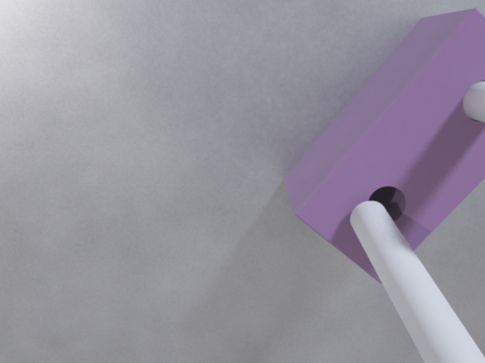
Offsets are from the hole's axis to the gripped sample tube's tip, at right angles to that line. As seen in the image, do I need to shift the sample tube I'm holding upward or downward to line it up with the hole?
upward
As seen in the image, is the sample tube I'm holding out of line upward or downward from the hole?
downward
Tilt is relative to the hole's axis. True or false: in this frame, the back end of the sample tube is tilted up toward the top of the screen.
False
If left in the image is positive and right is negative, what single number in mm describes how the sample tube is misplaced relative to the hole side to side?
+6 mm
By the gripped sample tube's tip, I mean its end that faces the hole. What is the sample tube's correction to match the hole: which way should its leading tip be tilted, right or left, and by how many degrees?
Right, 5.6 degrees
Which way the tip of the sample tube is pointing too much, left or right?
It points too much to the left.
